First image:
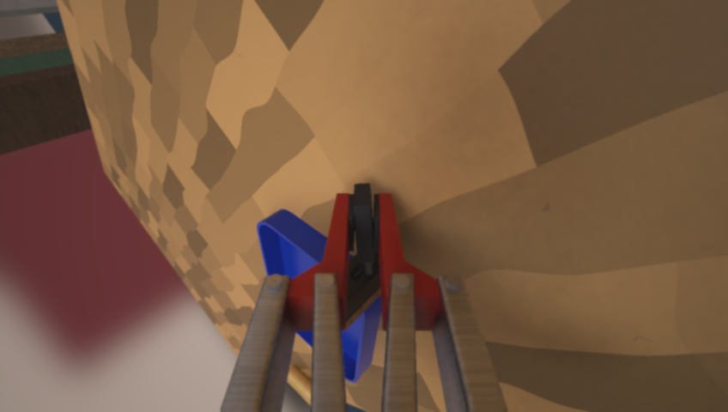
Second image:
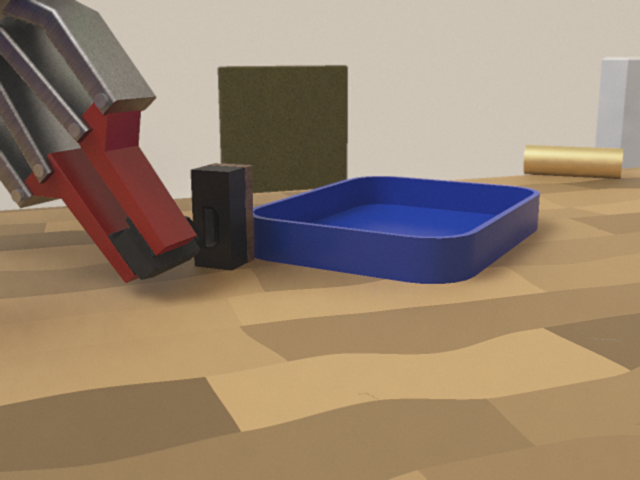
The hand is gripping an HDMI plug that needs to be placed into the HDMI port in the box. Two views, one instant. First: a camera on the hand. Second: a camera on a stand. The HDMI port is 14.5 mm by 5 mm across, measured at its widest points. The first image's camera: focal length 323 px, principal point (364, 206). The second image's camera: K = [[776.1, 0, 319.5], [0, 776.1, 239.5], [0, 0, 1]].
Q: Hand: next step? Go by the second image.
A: Swing the HDMI plug's back end 2° away from the camera, pivoting on its tip. Turn it 40° clockwise, as seen from its back end. Shift the HDMI plug 1.4 mm down in the image and 3.5 mm toward the camera. Then push it straight in.
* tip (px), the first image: (367, 263)
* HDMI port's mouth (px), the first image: (361, 268)
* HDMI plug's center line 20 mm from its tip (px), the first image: (364, 230)
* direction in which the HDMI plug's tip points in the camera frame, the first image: [0.06, 0.81, 0.58]
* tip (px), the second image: (193, 230)
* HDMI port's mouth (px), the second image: (211, 228)
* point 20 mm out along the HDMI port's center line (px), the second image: (181, 239)
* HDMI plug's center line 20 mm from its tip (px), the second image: (164, 242)
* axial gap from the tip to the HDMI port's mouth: 6.2 mm
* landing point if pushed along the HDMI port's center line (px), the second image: (202, 227)
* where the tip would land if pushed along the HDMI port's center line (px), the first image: (367, 272)
